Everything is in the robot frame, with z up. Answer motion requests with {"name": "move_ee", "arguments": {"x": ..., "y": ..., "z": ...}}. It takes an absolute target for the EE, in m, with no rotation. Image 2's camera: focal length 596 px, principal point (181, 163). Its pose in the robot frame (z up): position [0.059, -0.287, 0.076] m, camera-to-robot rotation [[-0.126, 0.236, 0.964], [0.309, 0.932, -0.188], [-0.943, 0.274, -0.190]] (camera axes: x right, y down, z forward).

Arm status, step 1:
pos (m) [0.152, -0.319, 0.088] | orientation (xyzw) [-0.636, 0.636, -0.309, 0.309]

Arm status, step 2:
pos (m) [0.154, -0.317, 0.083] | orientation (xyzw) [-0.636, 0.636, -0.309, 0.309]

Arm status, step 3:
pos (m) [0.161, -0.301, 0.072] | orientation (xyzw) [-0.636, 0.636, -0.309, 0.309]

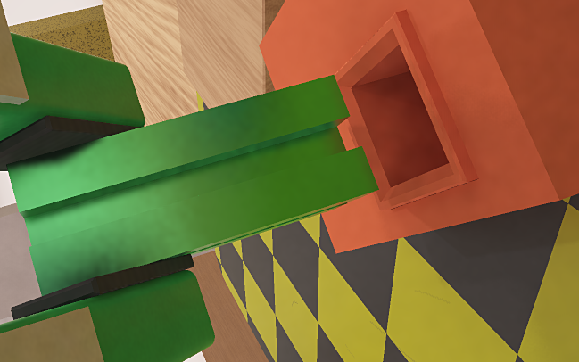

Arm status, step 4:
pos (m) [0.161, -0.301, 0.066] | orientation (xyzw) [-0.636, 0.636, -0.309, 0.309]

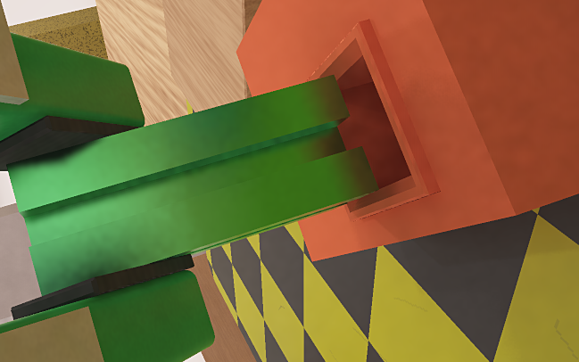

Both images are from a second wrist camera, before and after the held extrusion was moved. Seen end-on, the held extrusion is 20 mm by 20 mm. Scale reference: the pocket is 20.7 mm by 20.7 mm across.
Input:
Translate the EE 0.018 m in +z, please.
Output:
{"name": "move_ee", "arguments": {"x": 0.161, "y": -0.301, "z": 0.084}}

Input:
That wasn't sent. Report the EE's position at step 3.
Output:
[0.161, -0.301, 0.072]
